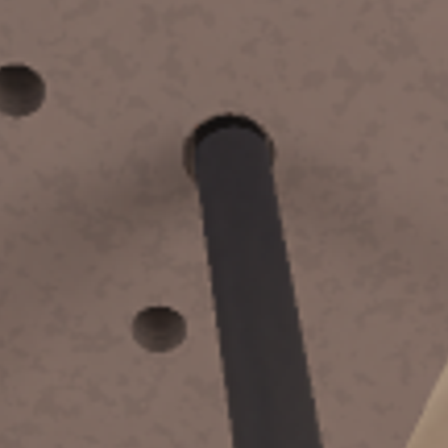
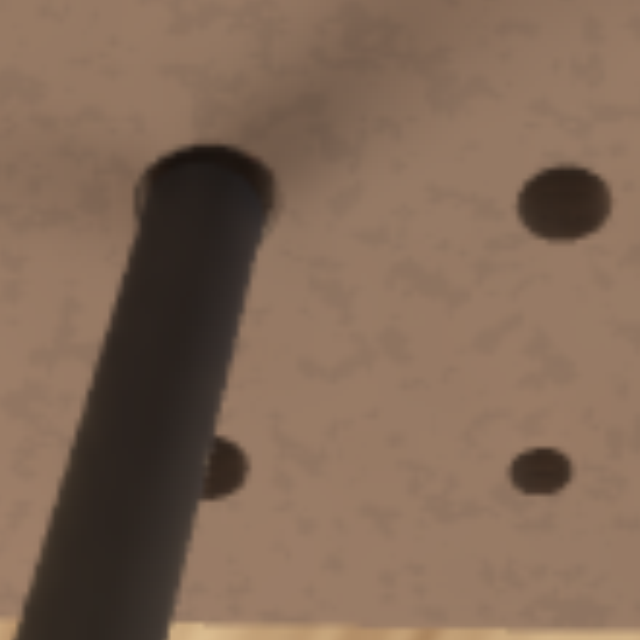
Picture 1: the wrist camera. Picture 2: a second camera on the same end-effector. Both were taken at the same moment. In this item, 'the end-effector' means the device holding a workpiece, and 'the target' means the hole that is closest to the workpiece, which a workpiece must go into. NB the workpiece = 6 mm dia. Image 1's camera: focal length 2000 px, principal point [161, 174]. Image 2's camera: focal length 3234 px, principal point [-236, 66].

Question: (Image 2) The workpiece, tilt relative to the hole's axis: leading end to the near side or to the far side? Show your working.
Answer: Leading end at [203, 215]
30 mm back along its center line: [114, 551]
If it were straight, that would be at [212, 634]
The difference has a component of 73.9 px to the near side
At about 17.23 px/mm, that's 73.9 / 17.23 = 4.3 mm
Its rear end leans asin(4.3 / 30) = 8° that way, so its leading end points to the far side
So: Far side
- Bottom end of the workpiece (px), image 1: [231, 157]
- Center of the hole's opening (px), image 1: [228, 154]
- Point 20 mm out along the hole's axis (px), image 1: [232, 288]
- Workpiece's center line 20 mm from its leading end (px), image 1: [259, 330]
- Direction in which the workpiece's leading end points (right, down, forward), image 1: [-0.07, -0.63, 0.77]
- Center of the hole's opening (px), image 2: [207, 202]
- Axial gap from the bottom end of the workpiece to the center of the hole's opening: 0.7 mm
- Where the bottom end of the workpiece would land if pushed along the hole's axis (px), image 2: [203, 206]
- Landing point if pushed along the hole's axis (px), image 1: [231, 152]
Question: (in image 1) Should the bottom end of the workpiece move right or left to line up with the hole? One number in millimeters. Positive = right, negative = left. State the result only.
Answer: -0.2
